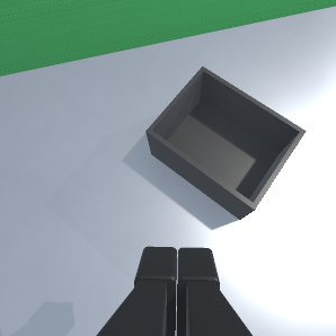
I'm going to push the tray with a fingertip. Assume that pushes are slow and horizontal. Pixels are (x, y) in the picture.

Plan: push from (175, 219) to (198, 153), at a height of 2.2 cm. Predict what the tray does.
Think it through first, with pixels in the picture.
In the picture, it goes mostly up.
The center of mass is at (220, 146).
The push's line passes left of the center of mass.
Pushing up, left of the center of mass, turns it clockwise.
Answer: It slides, and turns clockwise by about 15° (seen from above).
